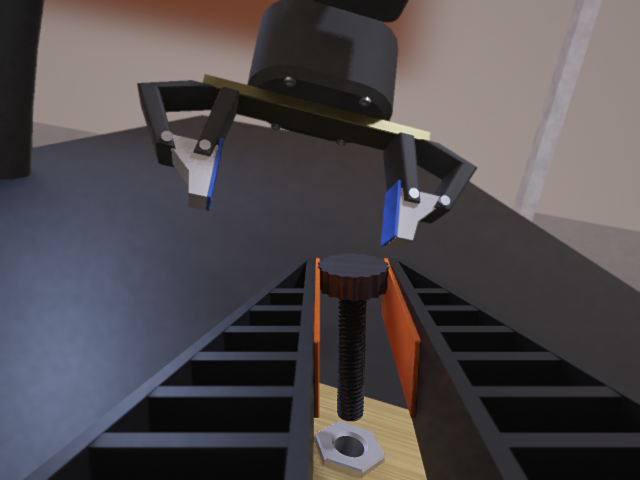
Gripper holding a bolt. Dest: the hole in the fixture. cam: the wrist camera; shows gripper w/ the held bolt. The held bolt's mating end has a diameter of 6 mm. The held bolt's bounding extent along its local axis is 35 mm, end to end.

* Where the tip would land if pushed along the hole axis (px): [343, 442]
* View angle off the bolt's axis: 54°
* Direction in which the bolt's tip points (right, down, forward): [0.00, 0.96, 0.29]
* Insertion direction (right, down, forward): [-0.18, 0.94, 0.29]
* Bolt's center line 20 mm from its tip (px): [351, 332]
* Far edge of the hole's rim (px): [352, 434]
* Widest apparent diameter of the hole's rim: 31 px
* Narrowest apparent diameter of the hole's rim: 20 px
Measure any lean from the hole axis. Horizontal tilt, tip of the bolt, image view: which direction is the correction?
Left
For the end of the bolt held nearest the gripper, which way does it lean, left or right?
left
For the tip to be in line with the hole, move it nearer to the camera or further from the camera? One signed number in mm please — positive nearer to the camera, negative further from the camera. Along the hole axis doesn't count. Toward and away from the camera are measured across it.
0
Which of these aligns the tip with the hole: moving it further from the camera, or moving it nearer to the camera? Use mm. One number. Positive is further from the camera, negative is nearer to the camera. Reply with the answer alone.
0
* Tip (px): [350, 413]
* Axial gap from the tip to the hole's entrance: 8 mm
